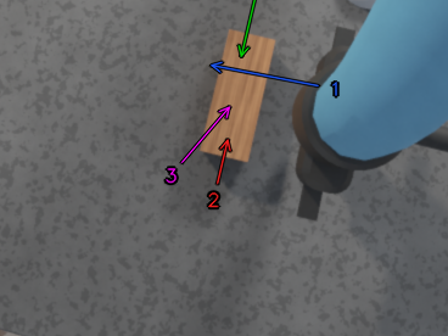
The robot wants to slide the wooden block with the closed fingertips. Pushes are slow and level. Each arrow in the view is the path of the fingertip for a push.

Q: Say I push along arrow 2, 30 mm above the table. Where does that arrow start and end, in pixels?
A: From (217, 183) to (227, 140)

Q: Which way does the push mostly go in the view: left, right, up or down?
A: up

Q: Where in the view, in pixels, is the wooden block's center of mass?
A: (237, 96)

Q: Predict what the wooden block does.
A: It slides along with almost no turn.
